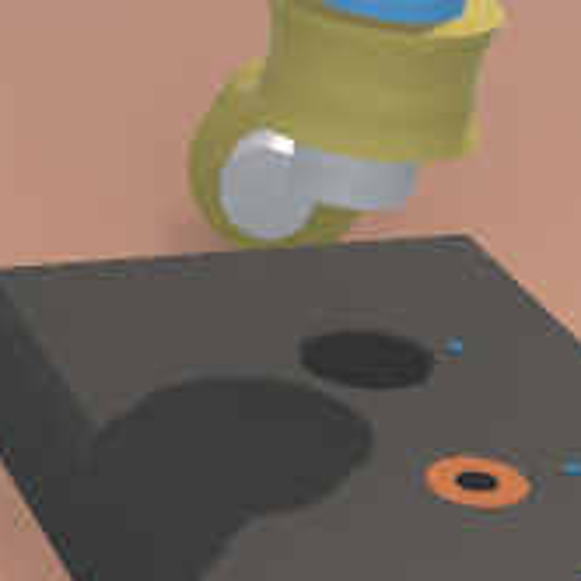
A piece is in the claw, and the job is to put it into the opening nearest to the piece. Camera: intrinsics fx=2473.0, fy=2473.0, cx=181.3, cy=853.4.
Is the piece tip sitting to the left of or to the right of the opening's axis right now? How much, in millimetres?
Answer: 3.6 mm left
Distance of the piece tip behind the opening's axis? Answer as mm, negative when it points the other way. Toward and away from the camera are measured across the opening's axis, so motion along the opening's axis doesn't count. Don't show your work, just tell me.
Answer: -6.4
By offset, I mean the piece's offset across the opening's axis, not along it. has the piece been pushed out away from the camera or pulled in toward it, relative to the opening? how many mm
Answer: pulled in toward the camera, 6.4 mm
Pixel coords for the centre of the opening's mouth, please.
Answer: (365, 357)
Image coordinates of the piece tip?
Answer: (349, 187)
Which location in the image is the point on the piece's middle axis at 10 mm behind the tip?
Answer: (368, 84)
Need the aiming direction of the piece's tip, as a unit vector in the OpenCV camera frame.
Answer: [-0.14, 0.81, 0.57]
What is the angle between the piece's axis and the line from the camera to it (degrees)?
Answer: 70.8
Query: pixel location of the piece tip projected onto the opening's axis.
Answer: (389, 167)
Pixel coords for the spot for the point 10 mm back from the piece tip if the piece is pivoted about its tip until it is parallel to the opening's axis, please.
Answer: (361, 84)
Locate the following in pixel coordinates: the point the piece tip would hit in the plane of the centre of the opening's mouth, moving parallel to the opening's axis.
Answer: (327, 380)
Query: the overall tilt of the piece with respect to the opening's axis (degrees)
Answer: 4.0
